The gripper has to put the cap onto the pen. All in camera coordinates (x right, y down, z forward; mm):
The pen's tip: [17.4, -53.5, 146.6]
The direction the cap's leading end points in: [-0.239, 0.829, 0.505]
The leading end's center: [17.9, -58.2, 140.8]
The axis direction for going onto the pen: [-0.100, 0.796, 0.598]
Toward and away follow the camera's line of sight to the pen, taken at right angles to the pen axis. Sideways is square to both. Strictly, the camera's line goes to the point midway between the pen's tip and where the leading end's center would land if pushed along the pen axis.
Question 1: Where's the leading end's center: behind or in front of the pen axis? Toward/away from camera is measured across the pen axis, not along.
in front
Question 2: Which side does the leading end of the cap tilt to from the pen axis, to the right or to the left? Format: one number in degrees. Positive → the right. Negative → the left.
-7
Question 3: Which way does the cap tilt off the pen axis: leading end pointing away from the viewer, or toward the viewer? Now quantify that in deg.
7° toward
